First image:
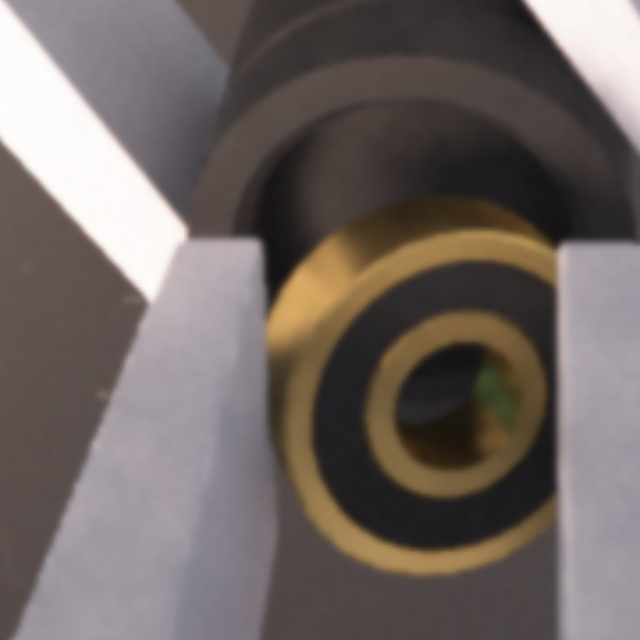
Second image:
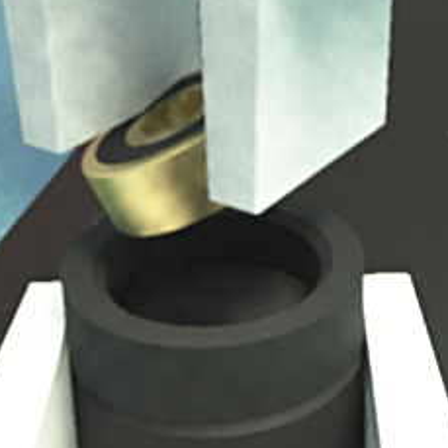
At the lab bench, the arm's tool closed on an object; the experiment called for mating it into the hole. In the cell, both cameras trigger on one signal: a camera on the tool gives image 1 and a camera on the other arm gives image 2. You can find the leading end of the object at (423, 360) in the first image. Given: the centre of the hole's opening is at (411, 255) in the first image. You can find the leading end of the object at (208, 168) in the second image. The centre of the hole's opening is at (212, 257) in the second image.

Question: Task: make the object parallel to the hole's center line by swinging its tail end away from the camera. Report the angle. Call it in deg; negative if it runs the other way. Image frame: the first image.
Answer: 16
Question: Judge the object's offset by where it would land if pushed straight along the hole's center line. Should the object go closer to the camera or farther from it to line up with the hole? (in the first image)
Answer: Closer
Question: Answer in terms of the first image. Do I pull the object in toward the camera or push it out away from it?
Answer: Pull it in toward the camera, 1.6 mm.
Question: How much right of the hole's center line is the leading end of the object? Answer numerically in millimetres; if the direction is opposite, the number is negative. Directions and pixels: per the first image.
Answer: 1.5
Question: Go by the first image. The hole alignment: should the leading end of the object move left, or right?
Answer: left
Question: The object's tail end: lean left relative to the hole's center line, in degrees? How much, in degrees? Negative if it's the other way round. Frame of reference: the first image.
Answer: -19
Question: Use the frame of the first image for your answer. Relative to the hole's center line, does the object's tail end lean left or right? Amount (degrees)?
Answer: 19° right
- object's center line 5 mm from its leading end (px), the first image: (448, 394)
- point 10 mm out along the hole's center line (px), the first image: (400, 351)
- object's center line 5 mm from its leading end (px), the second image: (184, 126)
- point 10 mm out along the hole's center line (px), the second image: (207, 164)
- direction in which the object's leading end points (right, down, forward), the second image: [0.46, 0.86, 0.23]
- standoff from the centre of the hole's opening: 8.6 mm
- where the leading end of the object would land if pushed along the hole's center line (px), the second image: (212, 246)
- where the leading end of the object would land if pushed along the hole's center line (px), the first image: (431, 277)
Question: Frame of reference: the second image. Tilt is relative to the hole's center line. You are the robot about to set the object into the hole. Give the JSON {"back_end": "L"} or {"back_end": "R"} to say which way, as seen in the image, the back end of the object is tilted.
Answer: {"back_end": "L"}
